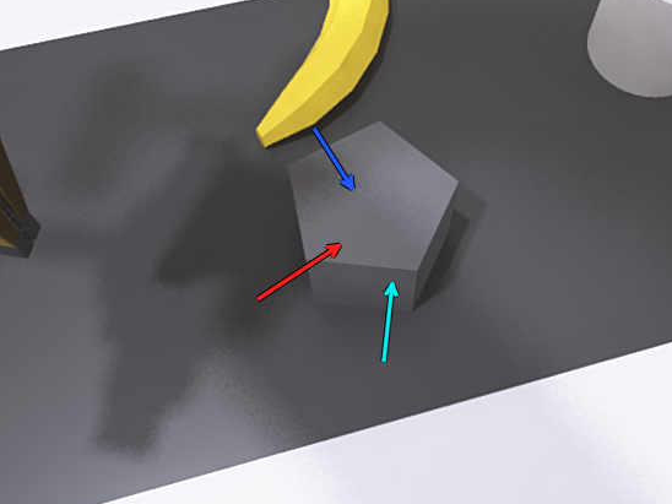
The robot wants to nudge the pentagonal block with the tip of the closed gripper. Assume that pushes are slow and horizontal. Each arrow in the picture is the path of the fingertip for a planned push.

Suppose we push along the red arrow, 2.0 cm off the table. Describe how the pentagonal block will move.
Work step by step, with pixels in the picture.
The push goes from (258, 298) to (338, 246).
In the picture, it goes mostly right.
The center of mass is at (370, 223).
The push's line passes through the center of mass.
Pushing right, through the center of mass, slides it with almost no turn.
Answer: It slides along with almost no turn.
